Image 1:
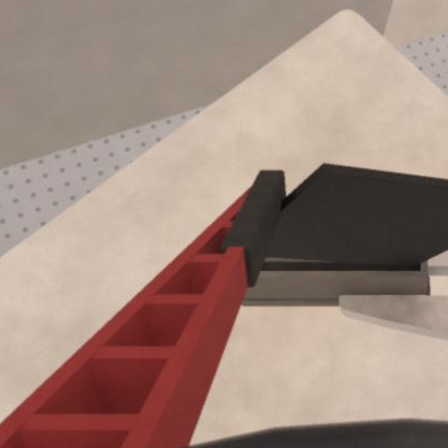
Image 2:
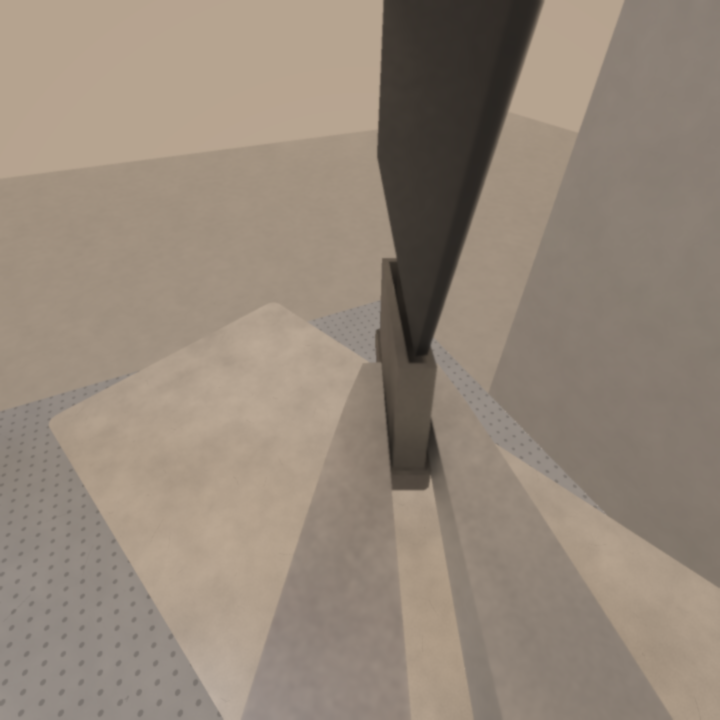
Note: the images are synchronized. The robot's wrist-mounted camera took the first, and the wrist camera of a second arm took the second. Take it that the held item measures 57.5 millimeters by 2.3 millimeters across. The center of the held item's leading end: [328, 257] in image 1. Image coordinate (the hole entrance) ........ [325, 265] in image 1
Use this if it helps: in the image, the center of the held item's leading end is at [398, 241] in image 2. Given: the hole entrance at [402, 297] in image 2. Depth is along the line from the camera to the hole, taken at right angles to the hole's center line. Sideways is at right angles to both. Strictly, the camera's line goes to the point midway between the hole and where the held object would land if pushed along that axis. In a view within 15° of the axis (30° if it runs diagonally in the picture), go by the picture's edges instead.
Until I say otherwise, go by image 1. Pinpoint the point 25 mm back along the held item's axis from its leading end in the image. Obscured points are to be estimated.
[369, 231]
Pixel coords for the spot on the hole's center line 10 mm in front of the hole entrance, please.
[322, 255]
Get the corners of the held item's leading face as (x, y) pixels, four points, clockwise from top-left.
[230, 247], [414, 258], [415, 266], [230, 255]
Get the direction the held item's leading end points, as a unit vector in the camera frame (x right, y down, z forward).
[-0.50, 0.33, 0.80]
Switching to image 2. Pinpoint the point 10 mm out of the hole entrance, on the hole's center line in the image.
[404, 257]
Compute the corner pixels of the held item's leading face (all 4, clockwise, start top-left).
[376, 157], [385, 156], [427, 355], [415, 356]
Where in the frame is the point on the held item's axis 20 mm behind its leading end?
[408, 157]
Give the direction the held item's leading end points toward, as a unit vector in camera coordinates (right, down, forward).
[0.00, 0.46, 0.89]
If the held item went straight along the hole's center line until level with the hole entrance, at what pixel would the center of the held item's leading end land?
[395, 302]
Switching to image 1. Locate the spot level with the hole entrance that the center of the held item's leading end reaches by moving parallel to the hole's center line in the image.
[333, 272]
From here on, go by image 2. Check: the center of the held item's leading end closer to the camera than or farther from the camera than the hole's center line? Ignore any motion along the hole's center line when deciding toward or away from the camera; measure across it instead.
Closer
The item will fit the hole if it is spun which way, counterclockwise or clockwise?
clockwise
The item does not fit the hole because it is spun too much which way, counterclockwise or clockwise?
counterclockwise
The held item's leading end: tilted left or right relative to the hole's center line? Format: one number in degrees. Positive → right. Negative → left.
-3
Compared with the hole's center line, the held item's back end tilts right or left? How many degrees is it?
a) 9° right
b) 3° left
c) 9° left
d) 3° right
d
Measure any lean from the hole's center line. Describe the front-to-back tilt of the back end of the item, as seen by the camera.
Leaning toward the camera
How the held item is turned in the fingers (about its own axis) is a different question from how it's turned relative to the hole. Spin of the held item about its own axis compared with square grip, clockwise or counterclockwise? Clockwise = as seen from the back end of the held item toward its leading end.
Counterclockwise
